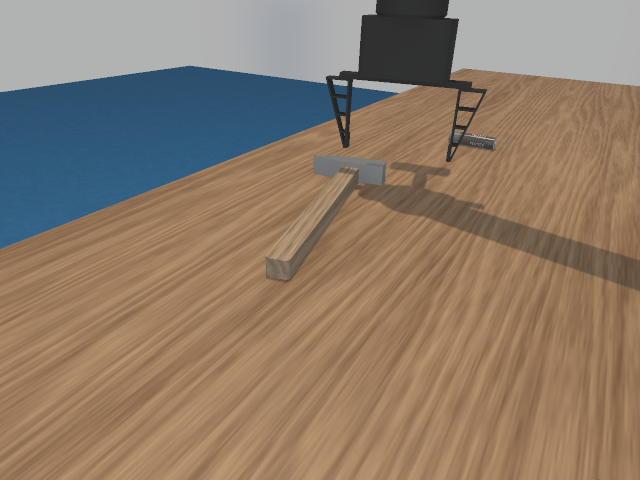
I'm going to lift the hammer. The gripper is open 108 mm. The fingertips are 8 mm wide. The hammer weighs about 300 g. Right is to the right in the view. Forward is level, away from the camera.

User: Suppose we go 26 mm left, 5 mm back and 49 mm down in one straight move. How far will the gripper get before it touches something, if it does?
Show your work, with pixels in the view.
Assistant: Path of the gripper's tip: [395, 153] to [368, 196]
Height above the table: 41 mm to -7 mm
After 48 mm, a finger hits the table at [420, 199].
Answer: About 48 mm
